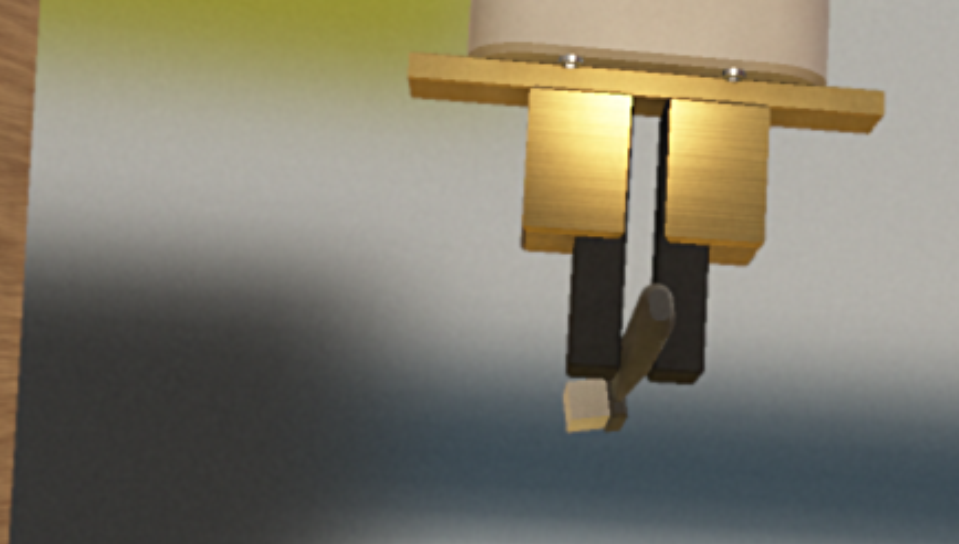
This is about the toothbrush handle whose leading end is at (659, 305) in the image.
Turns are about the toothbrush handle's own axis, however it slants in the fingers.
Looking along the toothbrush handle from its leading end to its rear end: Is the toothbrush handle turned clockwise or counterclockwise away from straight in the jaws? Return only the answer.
counterclockwise

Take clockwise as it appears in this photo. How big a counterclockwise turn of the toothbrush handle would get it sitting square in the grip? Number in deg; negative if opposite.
-9.9
